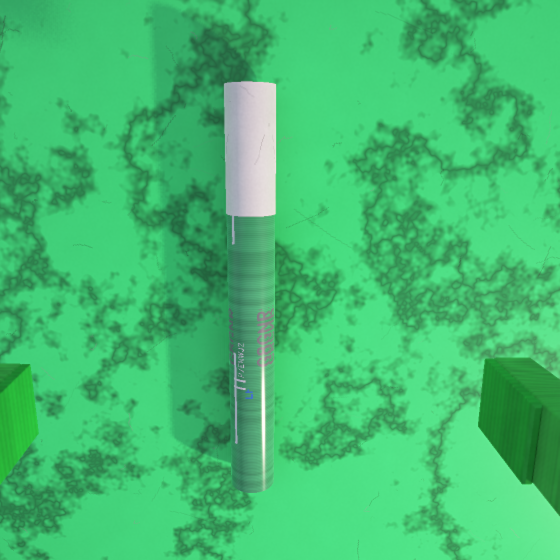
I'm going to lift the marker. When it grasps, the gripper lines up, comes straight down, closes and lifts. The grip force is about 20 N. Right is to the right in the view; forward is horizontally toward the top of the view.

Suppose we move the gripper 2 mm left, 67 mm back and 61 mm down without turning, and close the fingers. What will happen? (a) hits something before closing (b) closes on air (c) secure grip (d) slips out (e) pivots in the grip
c

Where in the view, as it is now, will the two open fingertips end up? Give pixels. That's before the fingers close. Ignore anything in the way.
(115, 485) and (395, 480)
